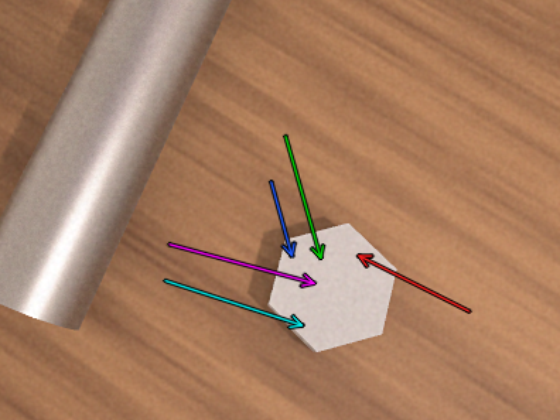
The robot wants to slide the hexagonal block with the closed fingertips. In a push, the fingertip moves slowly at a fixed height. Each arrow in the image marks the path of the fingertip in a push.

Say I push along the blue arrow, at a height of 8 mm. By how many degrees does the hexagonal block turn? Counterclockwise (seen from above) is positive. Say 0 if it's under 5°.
17
